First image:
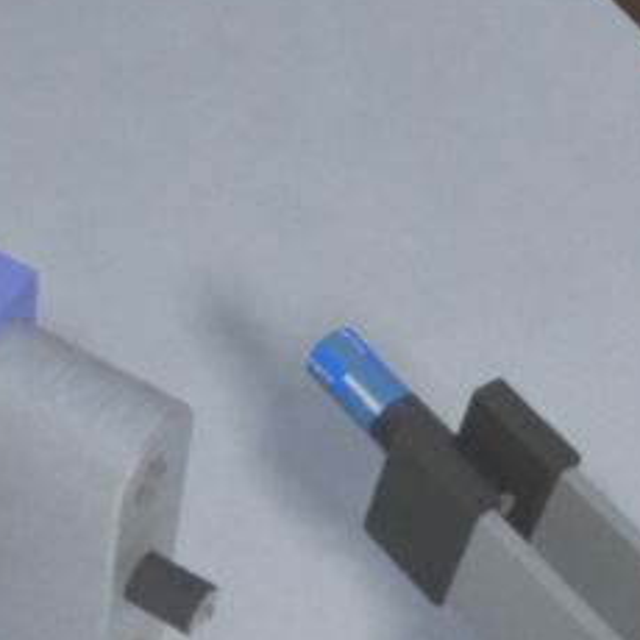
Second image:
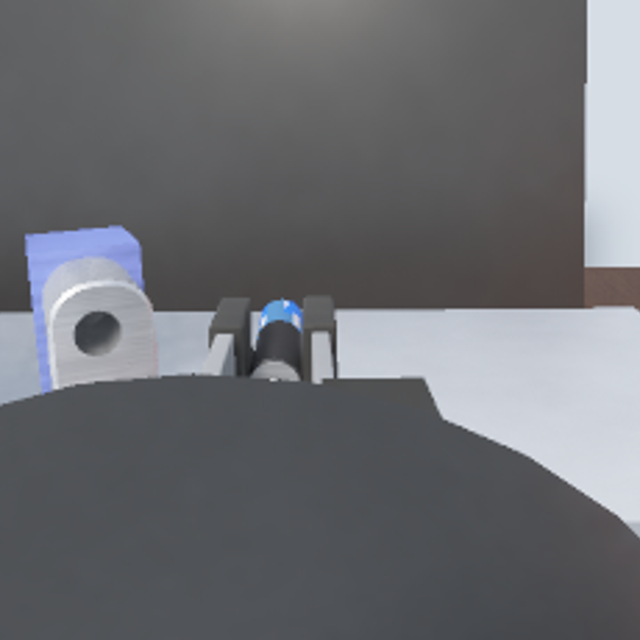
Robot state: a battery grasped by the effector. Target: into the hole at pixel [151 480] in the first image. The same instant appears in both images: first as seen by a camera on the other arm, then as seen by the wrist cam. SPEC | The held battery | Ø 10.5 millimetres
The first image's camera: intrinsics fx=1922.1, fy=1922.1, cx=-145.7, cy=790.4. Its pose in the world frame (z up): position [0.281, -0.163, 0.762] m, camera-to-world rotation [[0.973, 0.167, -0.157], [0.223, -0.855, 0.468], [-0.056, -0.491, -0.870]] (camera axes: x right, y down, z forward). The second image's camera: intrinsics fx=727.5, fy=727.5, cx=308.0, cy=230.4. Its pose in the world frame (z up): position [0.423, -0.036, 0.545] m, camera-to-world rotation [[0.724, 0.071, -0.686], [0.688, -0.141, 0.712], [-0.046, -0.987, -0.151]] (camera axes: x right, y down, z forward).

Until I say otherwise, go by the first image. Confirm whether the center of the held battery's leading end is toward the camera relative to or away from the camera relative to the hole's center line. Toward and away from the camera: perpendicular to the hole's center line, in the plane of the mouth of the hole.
away

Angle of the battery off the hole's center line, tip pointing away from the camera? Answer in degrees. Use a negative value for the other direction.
13

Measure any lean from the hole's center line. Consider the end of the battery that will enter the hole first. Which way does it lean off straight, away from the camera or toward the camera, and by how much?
Away from the camera, 13°

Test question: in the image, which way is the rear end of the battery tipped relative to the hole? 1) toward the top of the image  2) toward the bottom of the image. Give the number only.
2

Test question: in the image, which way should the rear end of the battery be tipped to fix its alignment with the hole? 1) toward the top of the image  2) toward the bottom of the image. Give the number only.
1
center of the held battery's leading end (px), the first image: [328, 350]
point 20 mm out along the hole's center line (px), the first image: [251, 534]
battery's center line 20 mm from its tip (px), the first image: [399, 423]
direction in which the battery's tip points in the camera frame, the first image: [-0.51, -0.74, 0.44]
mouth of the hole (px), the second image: [97, 333]
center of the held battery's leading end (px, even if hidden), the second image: [282, 319]
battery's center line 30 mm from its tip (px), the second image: [277, 360]
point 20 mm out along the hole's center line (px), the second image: [107, 357]
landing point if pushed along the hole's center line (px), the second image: [270, 311]
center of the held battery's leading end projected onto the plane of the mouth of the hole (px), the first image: [283, 328]

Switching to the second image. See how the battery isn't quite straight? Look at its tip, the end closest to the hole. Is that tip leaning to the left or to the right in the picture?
Right

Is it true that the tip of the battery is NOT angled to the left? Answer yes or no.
yes
